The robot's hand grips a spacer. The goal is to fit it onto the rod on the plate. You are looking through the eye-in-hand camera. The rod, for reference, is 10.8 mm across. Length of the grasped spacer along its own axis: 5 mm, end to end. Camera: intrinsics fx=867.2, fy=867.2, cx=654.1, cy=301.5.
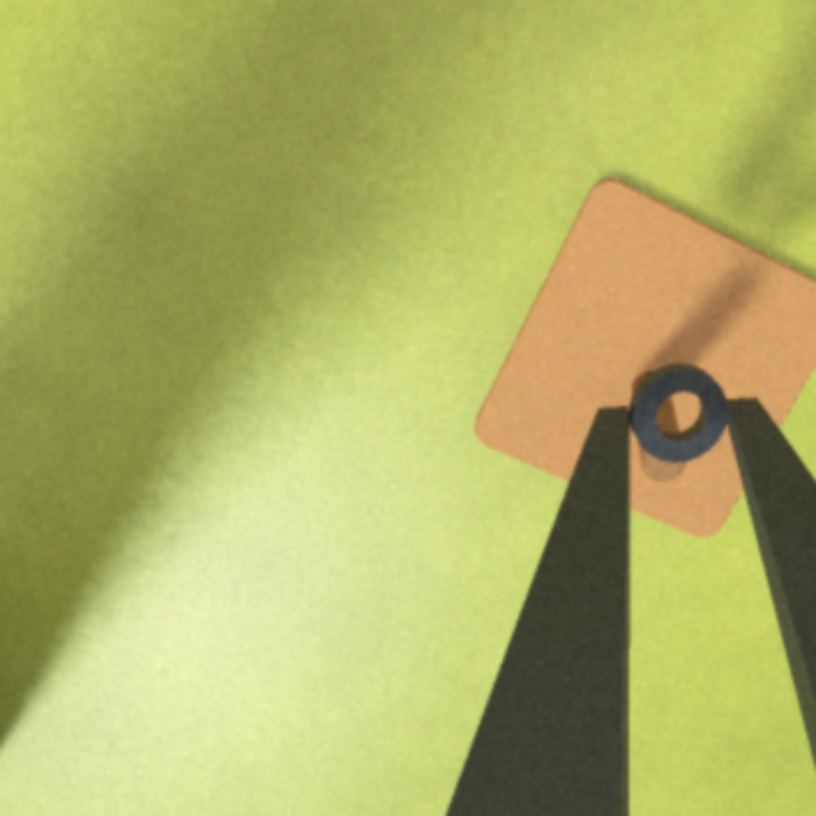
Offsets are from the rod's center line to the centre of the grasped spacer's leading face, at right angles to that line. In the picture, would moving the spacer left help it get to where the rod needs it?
Yes
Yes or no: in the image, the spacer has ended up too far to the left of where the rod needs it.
No
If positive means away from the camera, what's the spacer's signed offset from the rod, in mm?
-14 mm
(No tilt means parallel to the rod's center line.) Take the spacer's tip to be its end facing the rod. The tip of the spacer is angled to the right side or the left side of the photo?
It is angled to the left side.
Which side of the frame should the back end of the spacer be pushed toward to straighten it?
Left
